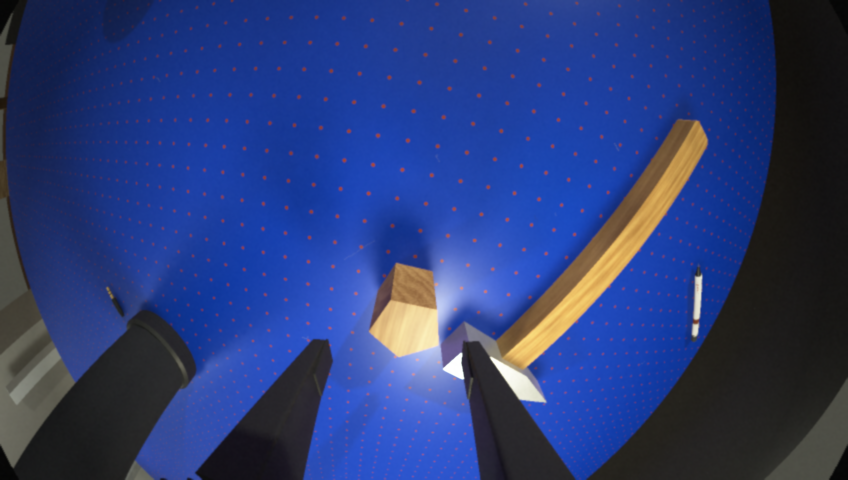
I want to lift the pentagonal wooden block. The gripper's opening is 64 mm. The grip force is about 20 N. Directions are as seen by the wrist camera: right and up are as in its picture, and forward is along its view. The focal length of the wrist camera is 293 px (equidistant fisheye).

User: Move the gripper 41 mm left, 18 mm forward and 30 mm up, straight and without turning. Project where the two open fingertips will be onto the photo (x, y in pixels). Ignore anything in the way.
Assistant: (271, 281) and (381, 285)

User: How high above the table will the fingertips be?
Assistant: 25 mm

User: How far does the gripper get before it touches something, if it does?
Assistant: About 22 mm

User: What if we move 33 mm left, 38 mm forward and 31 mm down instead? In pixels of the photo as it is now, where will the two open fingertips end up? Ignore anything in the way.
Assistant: (305, 368) and (401, 374)

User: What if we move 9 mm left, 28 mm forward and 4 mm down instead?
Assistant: (331, 339) and (440, 341)

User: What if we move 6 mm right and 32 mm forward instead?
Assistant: (357, 331) and (465, 331)

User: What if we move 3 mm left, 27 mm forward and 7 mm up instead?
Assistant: (339, 321) and (451, 322)

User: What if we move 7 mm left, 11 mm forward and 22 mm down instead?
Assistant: (328, 378) and (444, 381)

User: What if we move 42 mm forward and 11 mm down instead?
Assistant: (351, 342) and (453, 343)

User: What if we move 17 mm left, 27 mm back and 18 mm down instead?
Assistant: (280, 402) and (425, 413)
